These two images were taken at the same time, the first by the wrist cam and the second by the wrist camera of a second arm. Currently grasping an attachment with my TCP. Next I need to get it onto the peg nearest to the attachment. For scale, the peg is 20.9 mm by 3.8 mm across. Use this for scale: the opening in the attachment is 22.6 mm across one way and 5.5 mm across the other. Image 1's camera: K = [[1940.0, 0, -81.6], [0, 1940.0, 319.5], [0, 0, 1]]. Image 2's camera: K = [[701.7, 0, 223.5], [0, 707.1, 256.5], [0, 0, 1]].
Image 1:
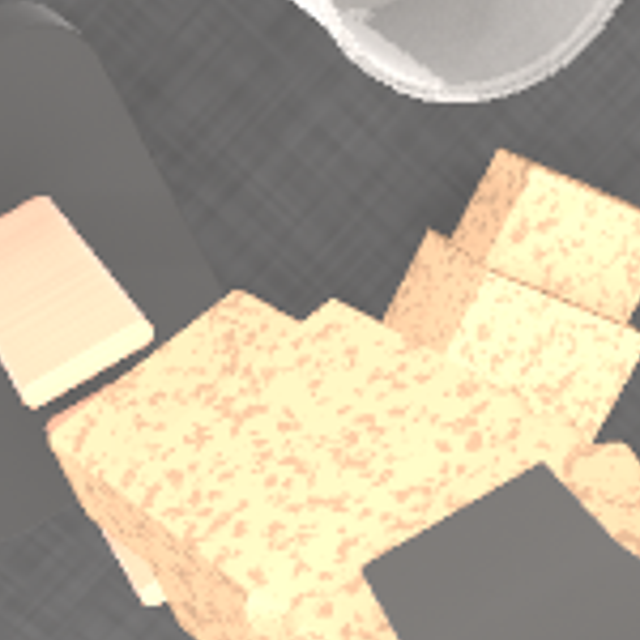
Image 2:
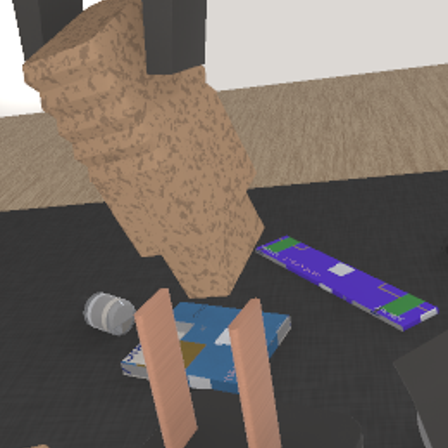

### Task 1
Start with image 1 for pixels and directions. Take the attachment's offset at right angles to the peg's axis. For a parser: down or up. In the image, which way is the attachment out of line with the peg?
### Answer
up
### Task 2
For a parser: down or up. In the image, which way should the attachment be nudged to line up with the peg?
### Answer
down
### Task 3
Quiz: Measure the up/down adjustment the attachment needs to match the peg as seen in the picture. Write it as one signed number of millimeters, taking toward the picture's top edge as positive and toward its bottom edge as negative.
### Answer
-3 mm
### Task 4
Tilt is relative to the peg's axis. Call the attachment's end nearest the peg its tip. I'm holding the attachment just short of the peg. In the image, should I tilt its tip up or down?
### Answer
Down
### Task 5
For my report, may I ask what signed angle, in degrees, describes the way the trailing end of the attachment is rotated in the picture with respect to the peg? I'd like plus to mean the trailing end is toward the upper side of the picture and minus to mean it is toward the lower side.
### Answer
-3°
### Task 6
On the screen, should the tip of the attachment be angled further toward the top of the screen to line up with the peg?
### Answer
No
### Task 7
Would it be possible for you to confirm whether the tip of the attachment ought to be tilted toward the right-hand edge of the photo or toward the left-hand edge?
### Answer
It ought to be tilted toward the right-hand edge.
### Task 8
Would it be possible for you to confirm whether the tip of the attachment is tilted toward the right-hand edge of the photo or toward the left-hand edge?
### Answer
It is tilted toward the left-hand edge.
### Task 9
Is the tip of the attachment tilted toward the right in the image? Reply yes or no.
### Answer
no
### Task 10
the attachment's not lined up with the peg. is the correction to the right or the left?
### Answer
to the left
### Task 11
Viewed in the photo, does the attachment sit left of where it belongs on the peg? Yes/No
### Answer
No
